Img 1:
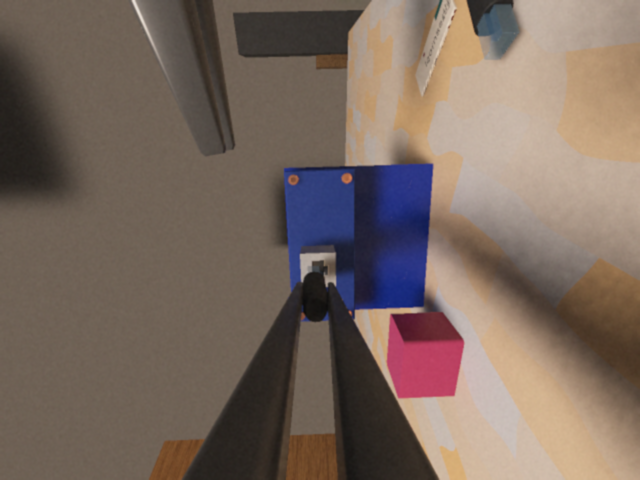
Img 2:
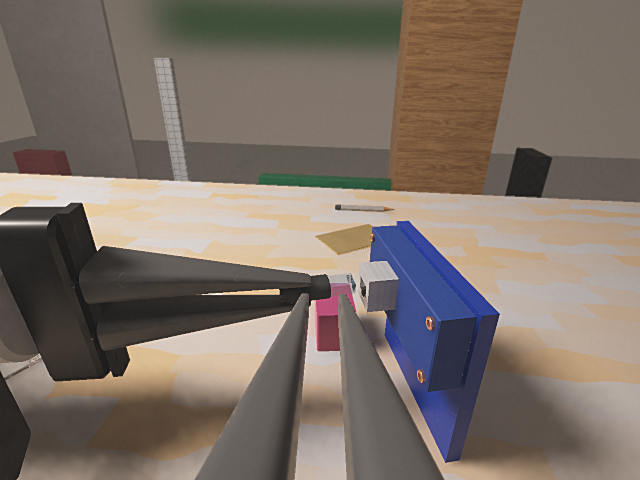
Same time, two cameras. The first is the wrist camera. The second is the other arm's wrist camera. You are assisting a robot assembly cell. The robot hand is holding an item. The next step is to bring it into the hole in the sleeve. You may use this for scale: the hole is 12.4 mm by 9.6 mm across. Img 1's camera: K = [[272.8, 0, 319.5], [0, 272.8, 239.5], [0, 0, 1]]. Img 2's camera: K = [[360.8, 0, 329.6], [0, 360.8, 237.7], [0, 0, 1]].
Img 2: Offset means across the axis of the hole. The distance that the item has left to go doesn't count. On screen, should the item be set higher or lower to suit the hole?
lower
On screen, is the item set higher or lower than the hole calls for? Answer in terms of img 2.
higher
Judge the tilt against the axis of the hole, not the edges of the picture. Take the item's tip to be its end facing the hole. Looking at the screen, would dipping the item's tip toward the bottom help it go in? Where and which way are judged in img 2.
Yes
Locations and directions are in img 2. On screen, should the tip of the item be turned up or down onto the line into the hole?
down
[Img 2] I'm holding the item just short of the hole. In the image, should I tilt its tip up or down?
Down
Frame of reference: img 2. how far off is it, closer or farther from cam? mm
closer, 1.2 mm
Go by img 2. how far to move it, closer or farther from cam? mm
farther, 1.2 mm
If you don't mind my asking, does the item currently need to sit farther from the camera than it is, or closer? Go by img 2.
farther
